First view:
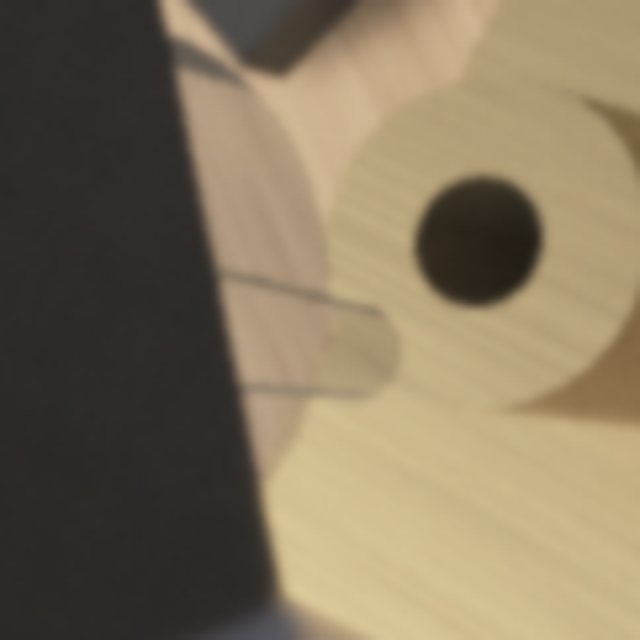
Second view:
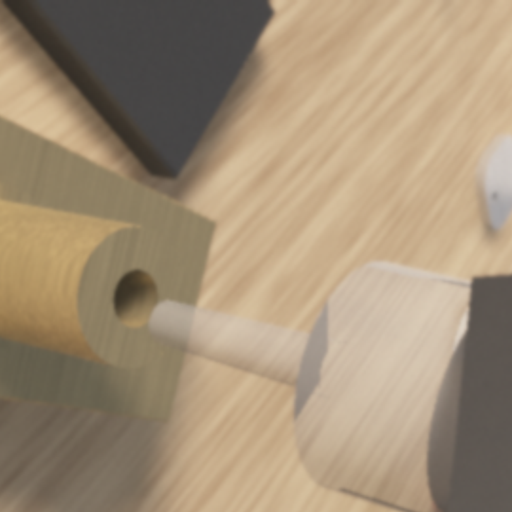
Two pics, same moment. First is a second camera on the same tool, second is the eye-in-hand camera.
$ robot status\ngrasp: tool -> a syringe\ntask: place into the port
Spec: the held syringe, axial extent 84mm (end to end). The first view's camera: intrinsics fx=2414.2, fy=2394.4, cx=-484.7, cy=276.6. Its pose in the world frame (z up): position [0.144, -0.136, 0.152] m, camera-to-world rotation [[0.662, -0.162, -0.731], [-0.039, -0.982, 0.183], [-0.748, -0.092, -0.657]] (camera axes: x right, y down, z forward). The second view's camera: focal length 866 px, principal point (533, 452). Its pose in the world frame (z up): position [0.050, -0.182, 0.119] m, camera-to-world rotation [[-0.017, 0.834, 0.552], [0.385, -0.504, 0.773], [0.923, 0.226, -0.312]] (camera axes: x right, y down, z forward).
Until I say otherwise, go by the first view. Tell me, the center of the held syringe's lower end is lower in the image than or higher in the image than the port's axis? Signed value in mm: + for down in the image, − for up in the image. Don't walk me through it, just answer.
6

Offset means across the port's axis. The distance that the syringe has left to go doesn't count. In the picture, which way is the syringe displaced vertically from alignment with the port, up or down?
Down

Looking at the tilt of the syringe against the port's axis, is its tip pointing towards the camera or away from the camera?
Away
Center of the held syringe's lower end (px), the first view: (354, 352)
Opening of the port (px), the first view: (477, 241)
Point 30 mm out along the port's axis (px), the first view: (107, 164)
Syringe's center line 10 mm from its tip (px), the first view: (241, 333)
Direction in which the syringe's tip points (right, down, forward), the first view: [0.72, 0.10, 0.69]
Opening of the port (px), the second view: (136, 298)
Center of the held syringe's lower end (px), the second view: (165, 322)
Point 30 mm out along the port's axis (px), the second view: (364, 348)
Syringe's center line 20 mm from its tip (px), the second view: (330, 368)
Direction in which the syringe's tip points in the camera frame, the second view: [-0.92, -0.27, 0.29]
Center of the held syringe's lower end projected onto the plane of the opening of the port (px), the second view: (92, 305)
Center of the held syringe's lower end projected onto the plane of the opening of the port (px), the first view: (462, 366)
